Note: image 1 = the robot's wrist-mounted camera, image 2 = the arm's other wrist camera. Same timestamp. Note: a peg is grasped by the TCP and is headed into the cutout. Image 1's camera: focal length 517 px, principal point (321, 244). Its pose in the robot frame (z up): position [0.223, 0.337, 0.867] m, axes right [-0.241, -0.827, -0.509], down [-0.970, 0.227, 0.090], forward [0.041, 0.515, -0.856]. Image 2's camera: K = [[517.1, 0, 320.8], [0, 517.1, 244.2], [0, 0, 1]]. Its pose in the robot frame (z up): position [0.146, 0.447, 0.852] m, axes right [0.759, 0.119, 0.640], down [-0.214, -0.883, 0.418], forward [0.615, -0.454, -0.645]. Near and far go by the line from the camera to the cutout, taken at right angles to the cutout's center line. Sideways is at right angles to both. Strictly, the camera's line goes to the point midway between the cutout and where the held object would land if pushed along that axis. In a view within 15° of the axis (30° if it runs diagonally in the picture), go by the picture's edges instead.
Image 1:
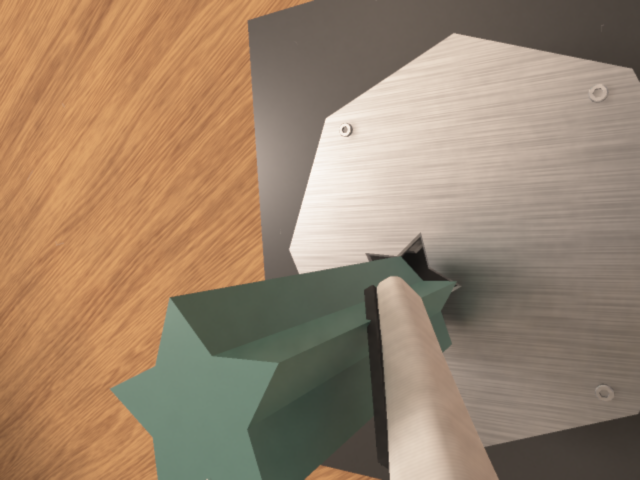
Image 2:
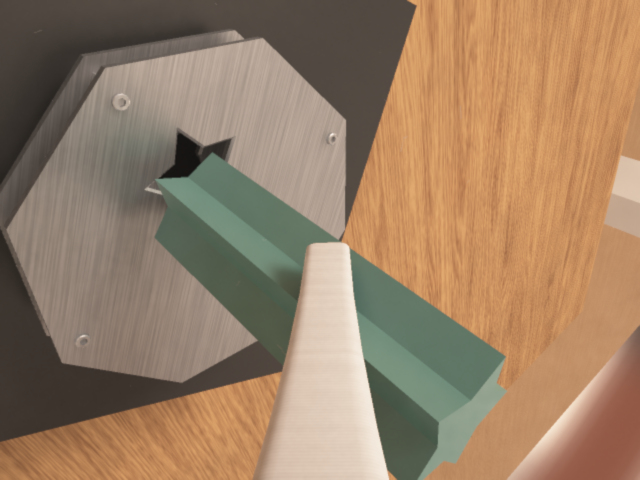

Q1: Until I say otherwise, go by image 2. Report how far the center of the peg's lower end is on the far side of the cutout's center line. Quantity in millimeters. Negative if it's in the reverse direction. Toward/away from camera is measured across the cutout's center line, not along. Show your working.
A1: Image 2: tip at (194, 201), cutout at (198, 176)
Image 1: tip at (412, 306), cutout at (406, 284)
Let g be the gap along the axis, d the offset away from image 2's camera, and s the offset downward in image 2
s ≈ 6.1 mm
In image 2 it looks 2.9 mm out along the axis: 0.57 g + 0.82 d - 0.03 s = 2.9
In image 1 it looks 1.1 mm out along the axis: 0.4 g - 0.71 d - 0.58 s = 1.1
Solving: g = 8.2 mm, d = -1.9 mm
Answer: -1.9

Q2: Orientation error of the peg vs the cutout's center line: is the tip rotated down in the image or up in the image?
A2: Up

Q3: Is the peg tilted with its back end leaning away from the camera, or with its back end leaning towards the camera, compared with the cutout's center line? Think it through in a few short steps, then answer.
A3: If it were straight, the peg would be seen about 36° from end-on
It's seen about 40° from end-on
Its back end leans 40 - 36 = 4° away from the camera, so its tip points towards the camera
Answer: Away

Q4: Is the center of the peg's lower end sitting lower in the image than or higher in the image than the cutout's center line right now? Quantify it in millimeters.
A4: Lower, 6.1 mm
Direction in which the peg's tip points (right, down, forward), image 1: [0.45, -0.04, 0.89]
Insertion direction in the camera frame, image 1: [0.51, -0.09, 0.86]
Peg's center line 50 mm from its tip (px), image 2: (320, 305)
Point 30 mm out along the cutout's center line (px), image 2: (259, 218)
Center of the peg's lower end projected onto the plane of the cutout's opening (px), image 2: (180, 190)
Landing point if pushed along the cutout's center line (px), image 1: (422, 301)

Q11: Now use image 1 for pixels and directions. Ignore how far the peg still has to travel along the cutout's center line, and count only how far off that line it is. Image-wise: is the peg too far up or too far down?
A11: Too far down

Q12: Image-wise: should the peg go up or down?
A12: Up
